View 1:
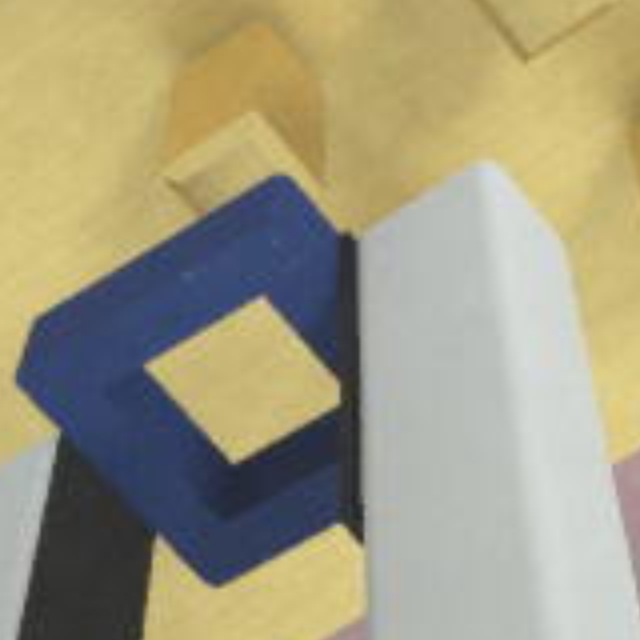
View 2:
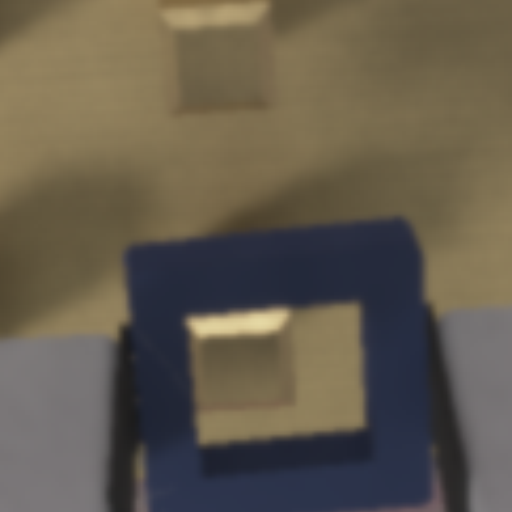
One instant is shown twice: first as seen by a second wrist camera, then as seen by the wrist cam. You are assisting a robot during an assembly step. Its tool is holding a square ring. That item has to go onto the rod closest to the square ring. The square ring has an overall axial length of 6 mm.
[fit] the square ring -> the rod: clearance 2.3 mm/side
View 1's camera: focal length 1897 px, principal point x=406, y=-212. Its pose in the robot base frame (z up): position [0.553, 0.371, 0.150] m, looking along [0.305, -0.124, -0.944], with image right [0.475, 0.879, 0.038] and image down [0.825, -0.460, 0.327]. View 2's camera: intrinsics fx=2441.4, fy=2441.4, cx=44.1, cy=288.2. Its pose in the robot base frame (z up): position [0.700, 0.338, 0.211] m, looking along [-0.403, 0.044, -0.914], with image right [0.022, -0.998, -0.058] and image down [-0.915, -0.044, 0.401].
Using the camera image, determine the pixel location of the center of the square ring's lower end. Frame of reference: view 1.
x=251, y=356
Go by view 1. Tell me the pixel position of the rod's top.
x=241, y=191
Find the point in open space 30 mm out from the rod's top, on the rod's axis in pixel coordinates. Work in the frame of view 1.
x=218, y=466
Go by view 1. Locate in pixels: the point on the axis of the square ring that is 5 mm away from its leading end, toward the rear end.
x=243, y=405
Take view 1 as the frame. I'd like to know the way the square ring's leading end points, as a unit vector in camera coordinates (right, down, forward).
[0.03, -0.37, 0.93]
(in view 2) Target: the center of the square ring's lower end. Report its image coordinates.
x=275, y=359
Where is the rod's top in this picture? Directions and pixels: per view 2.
x=241, y=368
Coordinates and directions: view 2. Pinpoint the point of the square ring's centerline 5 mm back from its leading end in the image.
x=282, y=387
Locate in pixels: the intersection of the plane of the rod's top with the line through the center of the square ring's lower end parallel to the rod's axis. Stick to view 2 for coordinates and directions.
x=271, y=302
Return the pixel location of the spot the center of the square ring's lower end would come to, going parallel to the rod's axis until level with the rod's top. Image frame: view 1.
x=257, y=266
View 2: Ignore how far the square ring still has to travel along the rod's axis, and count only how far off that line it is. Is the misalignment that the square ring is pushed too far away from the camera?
No
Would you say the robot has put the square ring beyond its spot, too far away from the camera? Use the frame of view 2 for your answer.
No
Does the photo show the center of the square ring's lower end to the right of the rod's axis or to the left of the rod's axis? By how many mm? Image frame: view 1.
Right, 2 mm
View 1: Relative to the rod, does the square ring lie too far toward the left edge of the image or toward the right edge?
It lies too far toward the right edge.
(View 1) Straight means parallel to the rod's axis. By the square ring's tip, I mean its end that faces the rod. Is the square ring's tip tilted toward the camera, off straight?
Yes.
